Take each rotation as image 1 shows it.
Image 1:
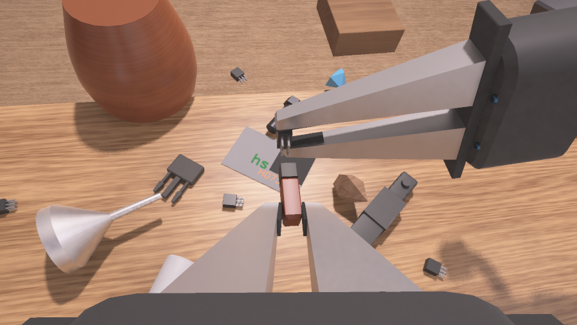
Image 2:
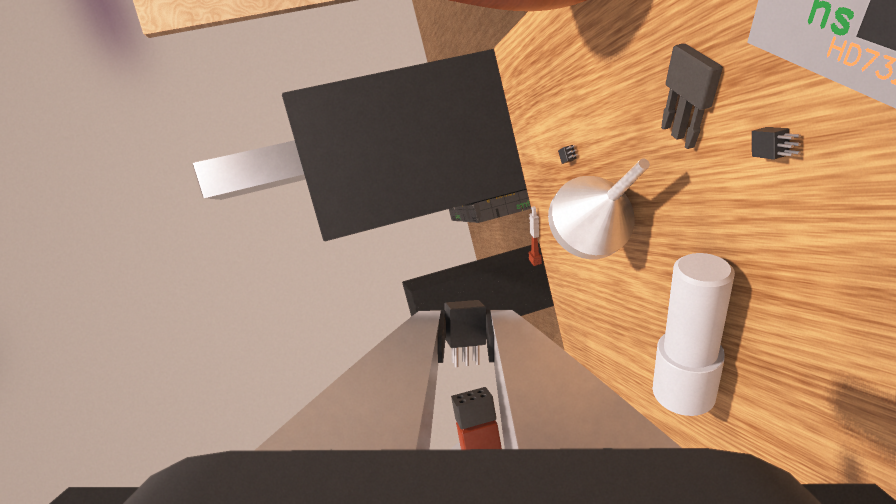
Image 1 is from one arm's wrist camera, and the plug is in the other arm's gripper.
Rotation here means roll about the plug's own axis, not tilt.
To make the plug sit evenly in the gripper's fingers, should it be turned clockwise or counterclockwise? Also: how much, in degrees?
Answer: Counterclockwise, 14°
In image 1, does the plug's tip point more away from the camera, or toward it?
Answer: Toward
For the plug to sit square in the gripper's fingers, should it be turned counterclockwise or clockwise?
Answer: Counterclockwise
